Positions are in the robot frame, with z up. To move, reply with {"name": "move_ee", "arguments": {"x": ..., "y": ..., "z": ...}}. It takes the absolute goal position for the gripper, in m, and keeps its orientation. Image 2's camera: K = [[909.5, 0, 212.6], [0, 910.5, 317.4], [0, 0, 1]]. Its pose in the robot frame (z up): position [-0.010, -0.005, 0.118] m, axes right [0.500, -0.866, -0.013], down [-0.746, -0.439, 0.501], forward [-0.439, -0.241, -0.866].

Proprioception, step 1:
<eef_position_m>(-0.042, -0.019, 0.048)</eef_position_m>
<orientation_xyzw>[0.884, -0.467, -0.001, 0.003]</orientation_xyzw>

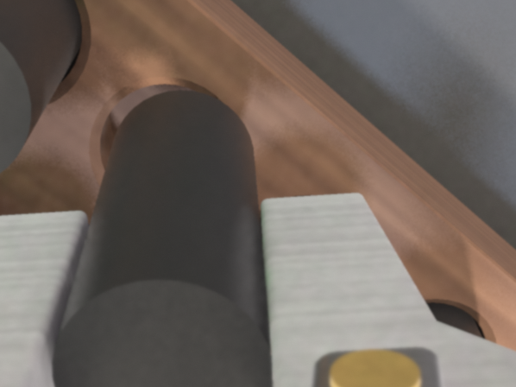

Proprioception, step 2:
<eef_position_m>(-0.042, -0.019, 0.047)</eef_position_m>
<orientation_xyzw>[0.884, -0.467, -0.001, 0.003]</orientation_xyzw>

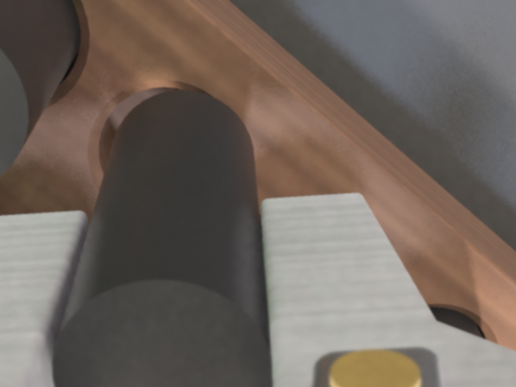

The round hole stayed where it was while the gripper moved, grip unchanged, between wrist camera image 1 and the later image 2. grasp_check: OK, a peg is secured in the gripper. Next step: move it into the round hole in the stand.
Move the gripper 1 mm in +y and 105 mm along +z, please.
{"name": "move_ee", "arguments": {"x": -0.042, "y": -0.018, "z": 0.152}}
